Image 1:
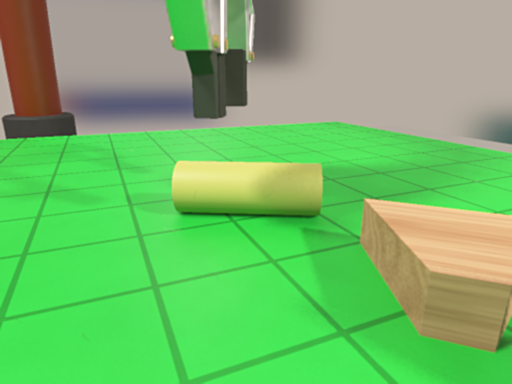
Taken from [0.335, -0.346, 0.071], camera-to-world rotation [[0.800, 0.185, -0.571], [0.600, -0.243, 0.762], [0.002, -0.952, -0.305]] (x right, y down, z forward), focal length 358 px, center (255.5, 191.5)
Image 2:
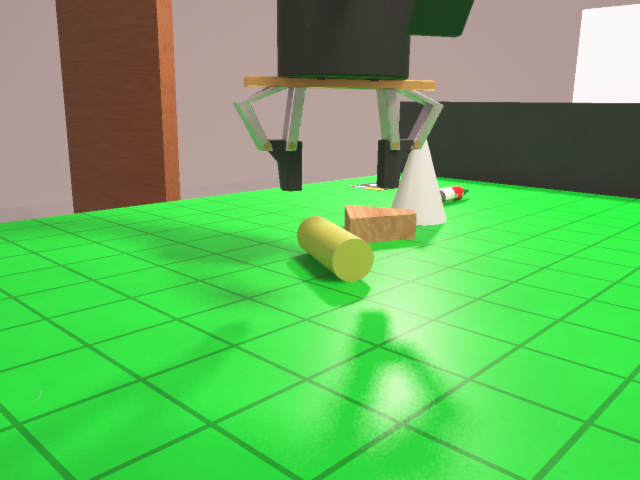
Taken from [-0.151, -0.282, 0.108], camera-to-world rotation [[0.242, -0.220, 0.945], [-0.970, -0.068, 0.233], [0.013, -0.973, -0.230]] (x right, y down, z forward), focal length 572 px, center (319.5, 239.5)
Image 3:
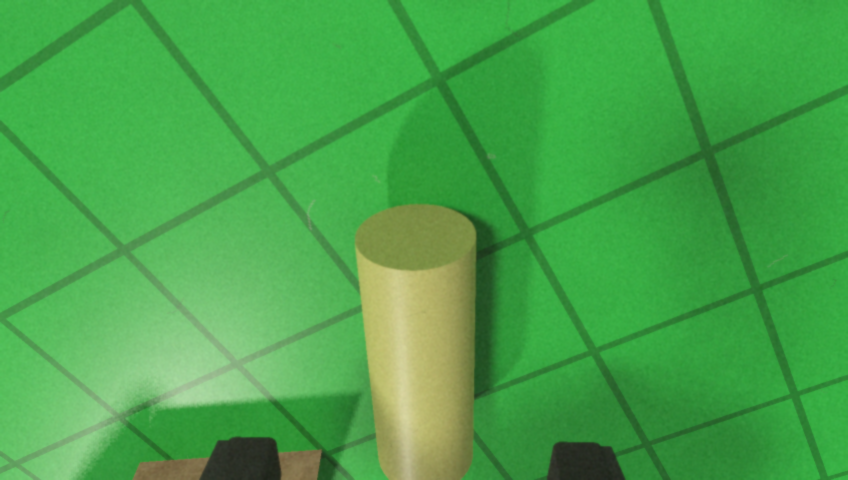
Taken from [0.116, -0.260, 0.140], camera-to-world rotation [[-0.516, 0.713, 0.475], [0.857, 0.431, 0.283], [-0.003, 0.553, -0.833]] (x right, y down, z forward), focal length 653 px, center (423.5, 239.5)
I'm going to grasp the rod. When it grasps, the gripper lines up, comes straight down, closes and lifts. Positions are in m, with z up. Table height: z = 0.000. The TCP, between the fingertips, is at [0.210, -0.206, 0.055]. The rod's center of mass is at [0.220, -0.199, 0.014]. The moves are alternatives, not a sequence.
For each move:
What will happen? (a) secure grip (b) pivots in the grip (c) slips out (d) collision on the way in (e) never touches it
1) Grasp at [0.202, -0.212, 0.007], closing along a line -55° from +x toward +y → a
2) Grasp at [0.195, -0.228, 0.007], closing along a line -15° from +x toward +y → c
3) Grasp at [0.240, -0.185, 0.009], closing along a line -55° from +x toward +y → a
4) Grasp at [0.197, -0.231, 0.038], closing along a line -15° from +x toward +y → e
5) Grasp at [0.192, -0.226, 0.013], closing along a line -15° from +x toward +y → c
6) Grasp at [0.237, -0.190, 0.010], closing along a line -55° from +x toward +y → a
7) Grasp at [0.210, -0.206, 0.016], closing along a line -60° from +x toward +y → a
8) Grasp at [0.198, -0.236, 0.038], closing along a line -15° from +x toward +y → e
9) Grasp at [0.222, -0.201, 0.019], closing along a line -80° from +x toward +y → c
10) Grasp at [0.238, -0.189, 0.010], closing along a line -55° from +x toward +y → a
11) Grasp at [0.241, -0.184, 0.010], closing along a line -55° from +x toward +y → a
